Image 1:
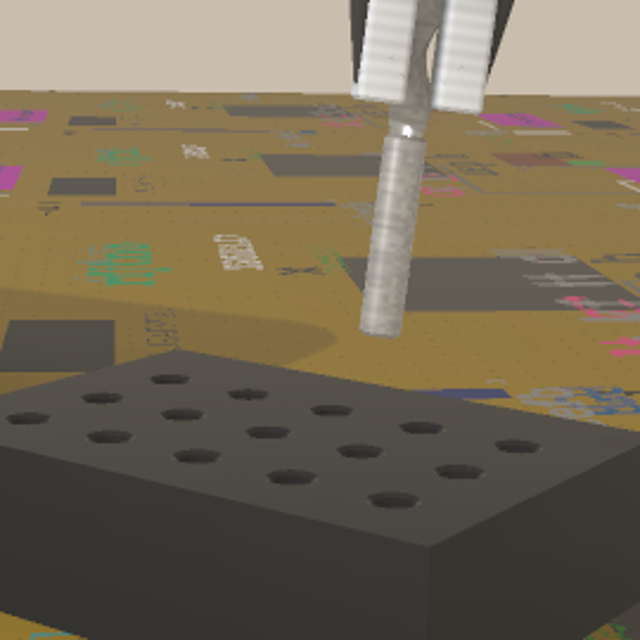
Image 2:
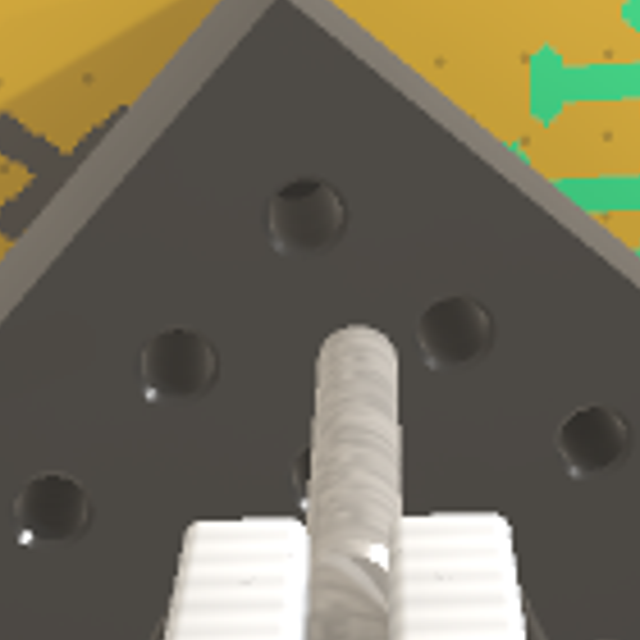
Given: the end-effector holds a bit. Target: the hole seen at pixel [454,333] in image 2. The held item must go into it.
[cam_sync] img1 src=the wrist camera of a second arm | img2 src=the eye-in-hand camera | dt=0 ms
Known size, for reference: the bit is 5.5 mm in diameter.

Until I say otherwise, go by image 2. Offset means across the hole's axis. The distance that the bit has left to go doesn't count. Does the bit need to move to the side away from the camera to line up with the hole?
Yes
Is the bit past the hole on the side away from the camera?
No
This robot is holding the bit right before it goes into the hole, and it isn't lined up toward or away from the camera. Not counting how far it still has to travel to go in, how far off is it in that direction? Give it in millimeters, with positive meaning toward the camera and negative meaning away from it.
+11 mm
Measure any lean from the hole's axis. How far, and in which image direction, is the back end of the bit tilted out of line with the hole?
8° to the left
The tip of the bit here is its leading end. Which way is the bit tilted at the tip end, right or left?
Right
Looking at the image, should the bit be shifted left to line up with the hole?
No
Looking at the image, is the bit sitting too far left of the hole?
Yes
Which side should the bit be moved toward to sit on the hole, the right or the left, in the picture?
right
